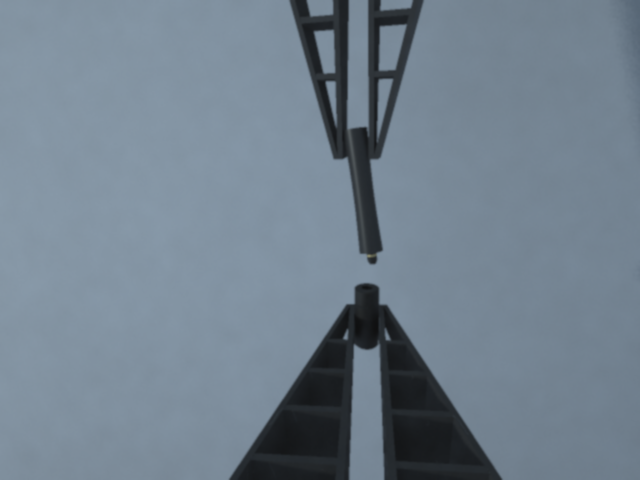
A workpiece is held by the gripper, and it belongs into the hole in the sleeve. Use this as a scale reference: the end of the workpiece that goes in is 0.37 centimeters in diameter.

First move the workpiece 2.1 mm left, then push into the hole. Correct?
No. Swing the workpiece's rear end 8° right and 7° towards the camera, pivoting on its tip. Then make that move, and guide it straight in.
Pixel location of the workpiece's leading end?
(372, 263)
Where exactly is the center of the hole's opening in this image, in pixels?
(366, 287)
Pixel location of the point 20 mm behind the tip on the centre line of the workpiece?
(365, 209)
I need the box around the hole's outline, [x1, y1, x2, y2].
[361, 285, 372, 289]
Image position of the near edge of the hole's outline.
(366, 289)
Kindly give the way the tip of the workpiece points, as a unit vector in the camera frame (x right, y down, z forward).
[0.15, 0.98, 0.14]
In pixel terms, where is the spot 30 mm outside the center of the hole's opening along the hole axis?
(367, 208)
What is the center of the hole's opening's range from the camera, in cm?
16.3 cm
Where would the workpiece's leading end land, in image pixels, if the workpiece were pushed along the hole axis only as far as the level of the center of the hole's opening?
(372, 287)
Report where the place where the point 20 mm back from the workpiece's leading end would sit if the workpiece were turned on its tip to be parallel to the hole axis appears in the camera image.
(373, 210)
